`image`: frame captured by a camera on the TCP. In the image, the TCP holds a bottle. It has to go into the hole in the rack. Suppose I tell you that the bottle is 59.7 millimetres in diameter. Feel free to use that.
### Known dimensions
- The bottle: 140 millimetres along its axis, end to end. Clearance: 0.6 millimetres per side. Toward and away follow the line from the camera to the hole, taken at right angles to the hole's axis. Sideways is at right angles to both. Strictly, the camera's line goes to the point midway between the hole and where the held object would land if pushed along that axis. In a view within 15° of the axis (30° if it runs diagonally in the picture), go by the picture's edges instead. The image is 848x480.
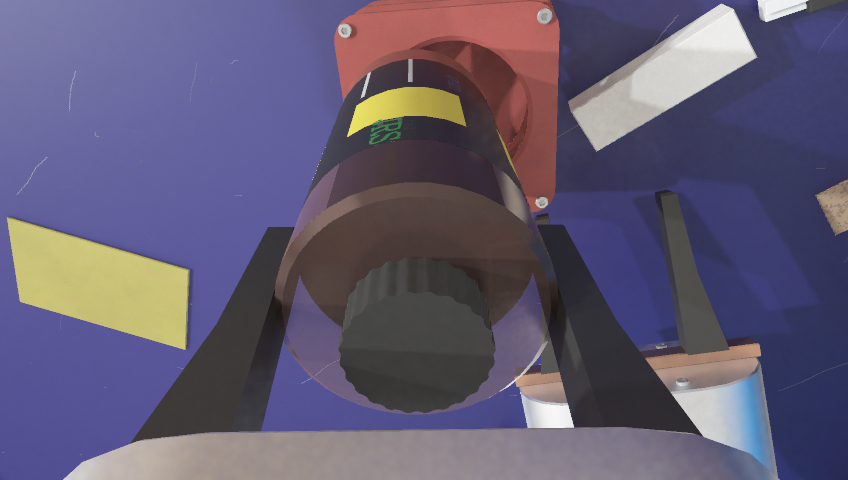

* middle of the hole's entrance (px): x=453, y=118
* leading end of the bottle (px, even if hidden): x=415, y=125
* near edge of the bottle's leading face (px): x=439, y=58
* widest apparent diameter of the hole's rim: 147 px
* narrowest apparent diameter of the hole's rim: 143 px
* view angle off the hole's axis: 18°
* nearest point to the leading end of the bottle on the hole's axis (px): x=450, y=124
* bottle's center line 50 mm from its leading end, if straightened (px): x=392, y=173
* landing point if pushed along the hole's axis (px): x=418, y=118

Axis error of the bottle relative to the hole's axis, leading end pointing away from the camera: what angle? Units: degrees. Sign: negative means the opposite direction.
3

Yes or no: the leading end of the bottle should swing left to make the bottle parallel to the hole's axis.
no

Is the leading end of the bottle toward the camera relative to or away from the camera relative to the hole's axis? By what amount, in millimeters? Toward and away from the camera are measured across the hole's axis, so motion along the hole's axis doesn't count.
away, 5.7 mm

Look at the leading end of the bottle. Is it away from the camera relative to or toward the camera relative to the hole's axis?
away
